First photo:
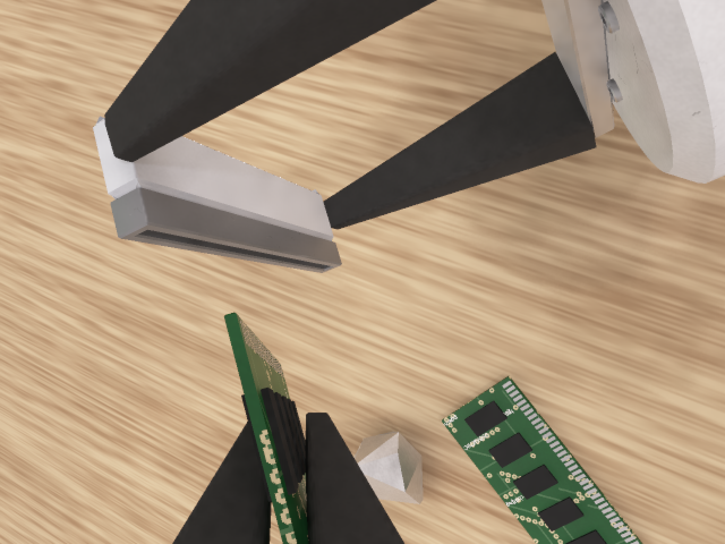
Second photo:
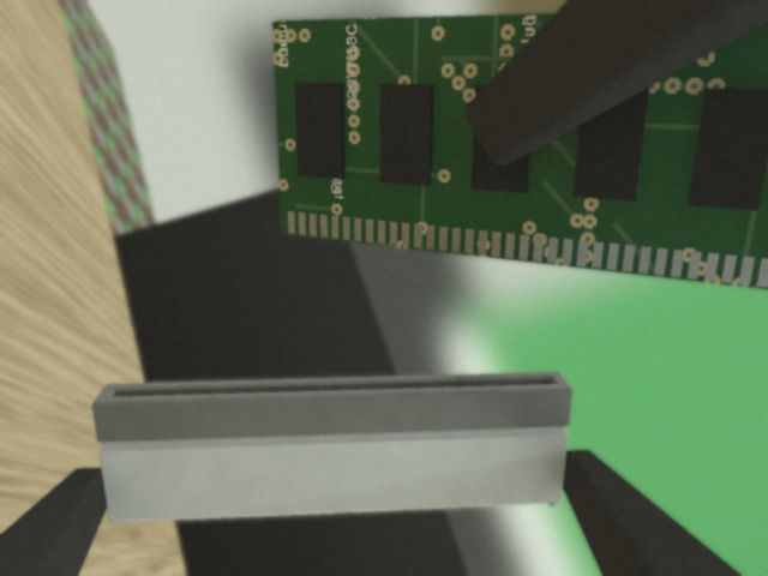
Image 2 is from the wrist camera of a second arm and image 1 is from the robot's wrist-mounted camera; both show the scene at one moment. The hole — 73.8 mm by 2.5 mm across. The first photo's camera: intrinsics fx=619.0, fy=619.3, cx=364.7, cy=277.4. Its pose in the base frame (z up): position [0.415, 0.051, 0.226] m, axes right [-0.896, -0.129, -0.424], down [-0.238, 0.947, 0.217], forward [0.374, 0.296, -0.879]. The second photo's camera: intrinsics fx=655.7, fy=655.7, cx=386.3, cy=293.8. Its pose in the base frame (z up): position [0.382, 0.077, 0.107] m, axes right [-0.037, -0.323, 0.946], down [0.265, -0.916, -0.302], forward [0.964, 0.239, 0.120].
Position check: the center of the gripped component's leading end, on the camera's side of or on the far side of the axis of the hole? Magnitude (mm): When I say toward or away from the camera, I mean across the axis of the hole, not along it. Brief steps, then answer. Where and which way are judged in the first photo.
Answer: The first photo: leading end at (260, 346), hole at (257, 255)
The second photo: leading end at (499, 258), hole at (338, 385)
Let g be the gap along the axis, d the offset away from the first photo's camera, and s the offset to the right in the first photo
s ≈ -4.2 mm
In the first photo it looks 16.5 mm out along the axis: 0.96 g + 0.28 d = 16.5
In the second photo it looks 23.6 mm across the axis (right is positive): -0.86 d - 0.51 s = 23.6
Solving: g = 24.5 mm, d = -25.0 mm
Answer: 25.0 mm to the camera's side
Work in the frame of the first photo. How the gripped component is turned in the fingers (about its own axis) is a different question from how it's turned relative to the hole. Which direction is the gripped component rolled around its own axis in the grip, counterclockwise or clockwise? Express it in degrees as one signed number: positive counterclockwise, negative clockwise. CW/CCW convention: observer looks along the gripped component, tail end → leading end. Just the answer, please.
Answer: 4
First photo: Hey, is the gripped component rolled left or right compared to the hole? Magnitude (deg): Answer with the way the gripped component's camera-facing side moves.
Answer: 28 degrees right
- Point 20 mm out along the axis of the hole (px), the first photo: (279, 337)
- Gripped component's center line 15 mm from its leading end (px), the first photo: (282, 426)
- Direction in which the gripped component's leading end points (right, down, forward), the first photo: [-0.29, -0.94, 0.20]
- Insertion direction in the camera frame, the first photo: [-0.29, -0.94, 0.20]
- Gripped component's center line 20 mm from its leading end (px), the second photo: (508, 115)
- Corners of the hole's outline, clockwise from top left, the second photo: (119, 388), (547, 376), (552, 383), (115, 395)
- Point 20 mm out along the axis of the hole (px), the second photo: (336, 271)
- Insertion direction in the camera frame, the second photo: [-0.01, 0.95, 0.32]
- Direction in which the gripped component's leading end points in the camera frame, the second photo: [-0.01, 0.95, 0.32]
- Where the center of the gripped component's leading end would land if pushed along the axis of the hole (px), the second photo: (489, 408)
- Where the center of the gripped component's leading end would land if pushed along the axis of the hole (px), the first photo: (228, 224)
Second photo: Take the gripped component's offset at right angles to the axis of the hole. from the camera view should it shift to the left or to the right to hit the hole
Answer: to the left
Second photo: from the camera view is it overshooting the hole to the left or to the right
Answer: to the right
